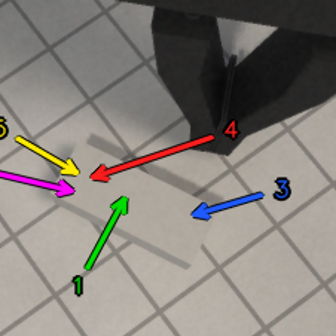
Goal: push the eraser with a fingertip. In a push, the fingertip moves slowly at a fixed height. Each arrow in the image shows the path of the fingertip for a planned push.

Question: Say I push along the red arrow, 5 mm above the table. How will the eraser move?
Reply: It slides, and turns counterclockwise by about 25° (seen from above).
